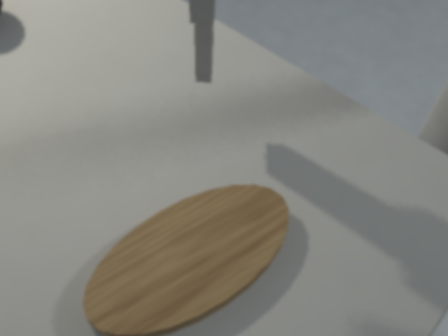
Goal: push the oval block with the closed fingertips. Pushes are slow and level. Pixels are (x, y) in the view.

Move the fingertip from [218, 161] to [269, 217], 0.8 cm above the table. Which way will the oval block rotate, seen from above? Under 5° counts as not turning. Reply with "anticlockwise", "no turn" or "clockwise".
clockwise
